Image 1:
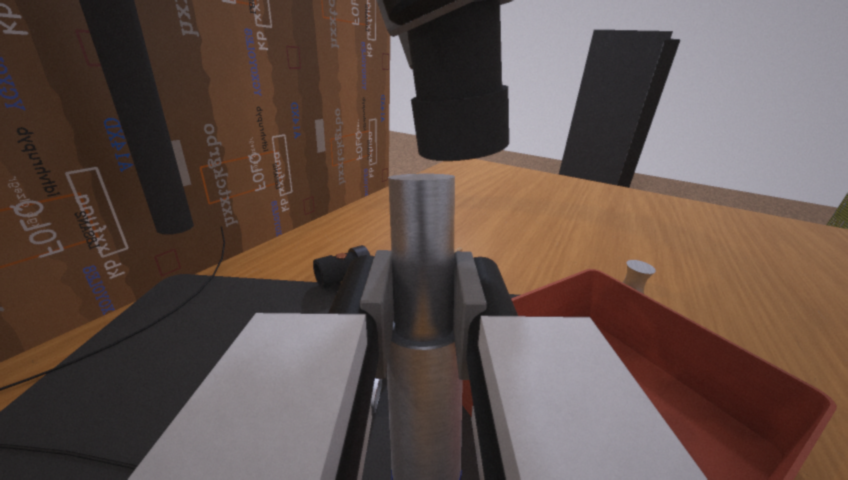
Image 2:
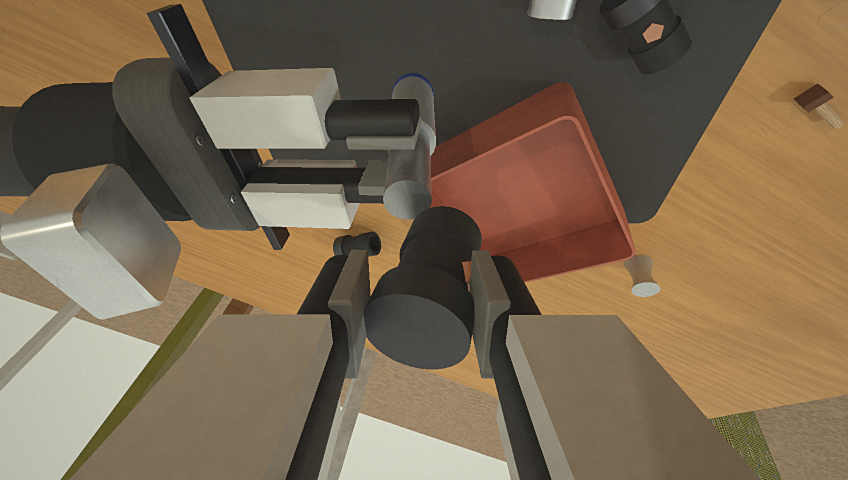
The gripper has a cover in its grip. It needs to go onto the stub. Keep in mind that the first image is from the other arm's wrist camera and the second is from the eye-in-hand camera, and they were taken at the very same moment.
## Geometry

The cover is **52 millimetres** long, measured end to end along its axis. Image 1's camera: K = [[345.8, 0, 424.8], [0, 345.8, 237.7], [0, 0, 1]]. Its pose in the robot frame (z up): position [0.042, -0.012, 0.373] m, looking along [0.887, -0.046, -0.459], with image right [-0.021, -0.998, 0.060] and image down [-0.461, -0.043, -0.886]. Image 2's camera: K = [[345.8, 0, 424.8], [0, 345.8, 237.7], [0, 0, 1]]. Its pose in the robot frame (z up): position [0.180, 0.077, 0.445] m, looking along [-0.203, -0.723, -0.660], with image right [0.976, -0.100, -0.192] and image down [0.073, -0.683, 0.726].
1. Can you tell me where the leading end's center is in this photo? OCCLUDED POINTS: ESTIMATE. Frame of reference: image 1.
(463, 147)

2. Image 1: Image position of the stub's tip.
(421, 176)

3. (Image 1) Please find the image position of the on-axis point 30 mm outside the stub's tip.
(419, 67)

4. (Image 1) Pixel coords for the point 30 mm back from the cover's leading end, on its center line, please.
(454, 45)

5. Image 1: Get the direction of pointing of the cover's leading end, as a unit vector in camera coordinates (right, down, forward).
[0.13, 0.87, 0.48]

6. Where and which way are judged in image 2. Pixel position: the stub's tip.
(407, 200)

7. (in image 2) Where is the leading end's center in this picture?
(445, 236)

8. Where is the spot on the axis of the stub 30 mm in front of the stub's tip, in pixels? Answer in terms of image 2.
(404, 252)

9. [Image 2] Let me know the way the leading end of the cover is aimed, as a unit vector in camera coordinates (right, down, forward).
[0.23, -0.58, 0.78]

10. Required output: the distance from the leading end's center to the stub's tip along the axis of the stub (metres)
0.0081 m

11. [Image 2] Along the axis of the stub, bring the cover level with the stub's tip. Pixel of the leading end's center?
(444, 224)

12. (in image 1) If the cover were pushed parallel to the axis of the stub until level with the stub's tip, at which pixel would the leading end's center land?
(462, 171)

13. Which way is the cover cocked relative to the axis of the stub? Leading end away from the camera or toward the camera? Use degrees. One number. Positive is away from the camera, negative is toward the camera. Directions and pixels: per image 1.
14

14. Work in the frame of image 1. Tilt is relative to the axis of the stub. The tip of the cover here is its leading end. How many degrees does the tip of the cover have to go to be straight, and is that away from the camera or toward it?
14°, toward the camera

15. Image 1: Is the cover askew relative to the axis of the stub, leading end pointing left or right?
Right

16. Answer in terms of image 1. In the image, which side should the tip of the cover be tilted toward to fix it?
Left

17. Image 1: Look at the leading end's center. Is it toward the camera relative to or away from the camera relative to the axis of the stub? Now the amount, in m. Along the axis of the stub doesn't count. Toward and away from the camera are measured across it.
Away, 0.0156 m

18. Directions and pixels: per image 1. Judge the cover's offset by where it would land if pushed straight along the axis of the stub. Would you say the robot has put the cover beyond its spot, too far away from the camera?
Yes

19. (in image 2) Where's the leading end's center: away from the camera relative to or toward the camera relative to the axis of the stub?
Away
